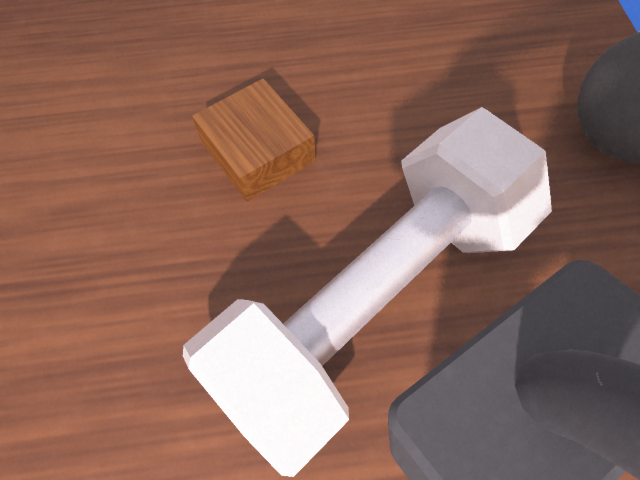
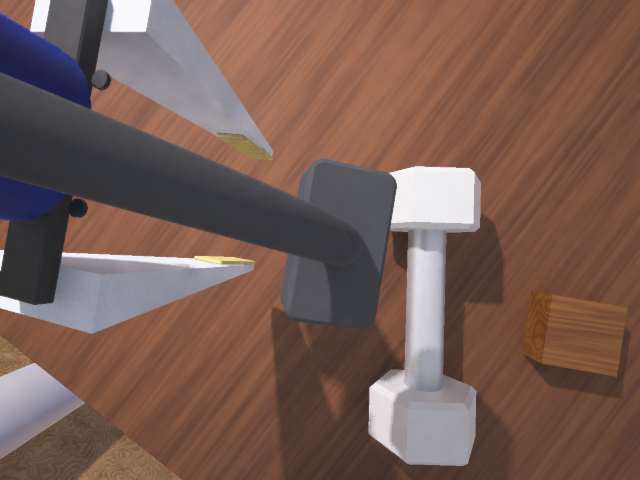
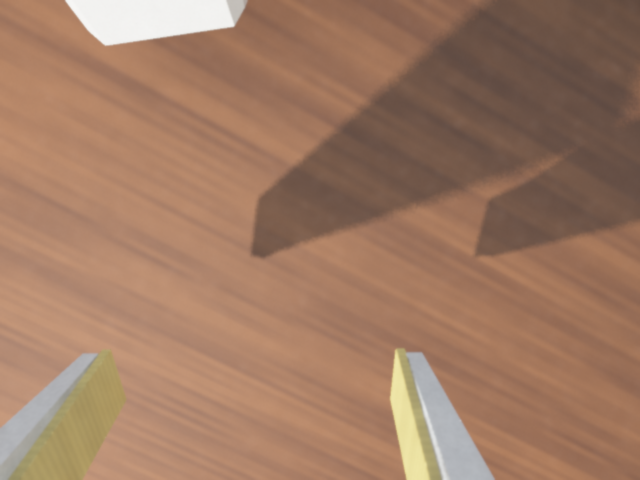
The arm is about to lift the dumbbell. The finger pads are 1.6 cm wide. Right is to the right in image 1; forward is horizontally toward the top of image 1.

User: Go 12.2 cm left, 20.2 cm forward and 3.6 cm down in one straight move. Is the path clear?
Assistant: No.
